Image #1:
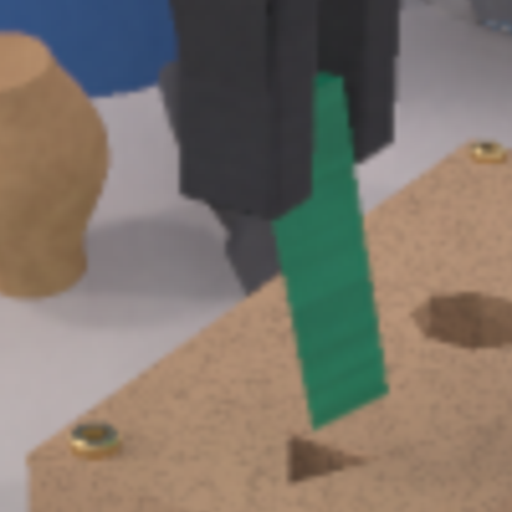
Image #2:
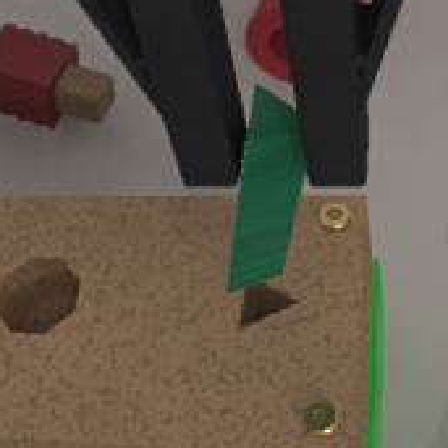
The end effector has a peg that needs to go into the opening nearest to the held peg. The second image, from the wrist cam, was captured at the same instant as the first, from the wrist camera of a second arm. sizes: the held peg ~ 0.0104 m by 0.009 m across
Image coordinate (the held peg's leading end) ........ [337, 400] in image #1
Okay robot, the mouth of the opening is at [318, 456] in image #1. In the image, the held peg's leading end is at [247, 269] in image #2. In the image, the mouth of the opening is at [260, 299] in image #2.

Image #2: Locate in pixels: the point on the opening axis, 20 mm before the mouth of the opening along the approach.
[241, 232]
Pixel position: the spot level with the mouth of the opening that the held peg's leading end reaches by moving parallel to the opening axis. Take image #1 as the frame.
[335, 454]
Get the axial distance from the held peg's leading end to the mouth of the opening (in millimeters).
7.3 mm
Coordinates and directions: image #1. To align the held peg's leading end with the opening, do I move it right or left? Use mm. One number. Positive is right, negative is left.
-1.9
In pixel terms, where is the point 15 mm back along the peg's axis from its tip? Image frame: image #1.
[319, 296]
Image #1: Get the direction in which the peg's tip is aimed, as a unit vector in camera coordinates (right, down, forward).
[0.06, 0.74, 0.67]
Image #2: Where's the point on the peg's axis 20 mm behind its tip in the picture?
[257, 205]
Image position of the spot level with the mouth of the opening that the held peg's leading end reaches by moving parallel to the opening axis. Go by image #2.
[254, 292]
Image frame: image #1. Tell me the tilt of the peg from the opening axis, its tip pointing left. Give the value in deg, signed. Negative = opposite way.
-9
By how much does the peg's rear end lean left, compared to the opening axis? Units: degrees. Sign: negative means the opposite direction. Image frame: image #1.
9
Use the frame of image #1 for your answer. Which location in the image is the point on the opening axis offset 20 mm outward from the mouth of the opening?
[324, 302]
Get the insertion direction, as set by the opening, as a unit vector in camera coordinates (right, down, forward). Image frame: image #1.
[-0.10, 0.85, 0.51]
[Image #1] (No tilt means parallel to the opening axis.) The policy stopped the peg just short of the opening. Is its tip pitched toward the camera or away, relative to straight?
Its tip is pitched away from the camera.
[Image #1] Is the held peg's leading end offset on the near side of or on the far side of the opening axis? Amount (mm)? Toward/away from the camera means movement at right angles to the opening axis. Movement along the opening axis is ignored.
far side, 0.5 mm
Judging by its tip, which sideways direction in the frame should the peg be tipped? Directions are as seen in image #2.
Right
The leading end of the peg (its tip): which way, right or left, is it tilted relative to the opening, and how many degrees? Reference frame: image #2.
Left, 12°
